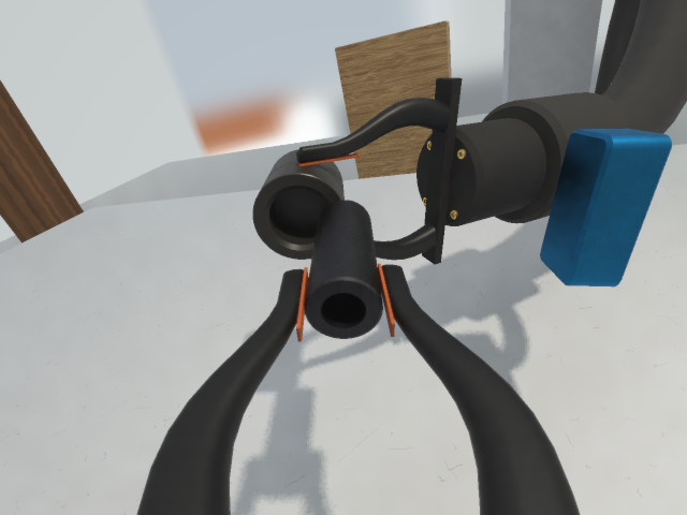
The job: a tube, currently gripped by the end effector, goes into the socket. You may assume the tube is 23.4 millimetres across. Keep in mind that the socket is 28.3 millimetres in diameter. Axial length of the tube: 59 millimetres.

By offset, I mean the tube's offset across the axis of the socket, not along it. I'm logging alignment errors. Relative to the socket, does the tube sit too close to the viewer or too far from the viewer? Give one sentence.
It sits too close to the viewer.
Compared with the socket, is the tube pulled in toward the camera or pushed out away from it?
Pulled in
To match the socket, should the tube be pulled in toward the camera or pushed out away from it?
Pushed out
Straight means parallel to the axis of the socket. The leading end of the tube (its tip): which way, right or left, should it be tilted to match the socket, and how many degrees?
Left, 2°
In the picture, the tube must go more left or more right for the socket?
More left
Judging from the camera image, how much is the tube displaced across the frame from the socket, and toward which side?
20 mm toward the right
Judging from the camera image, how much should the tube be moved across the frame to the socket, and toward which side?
20 mm toward the left
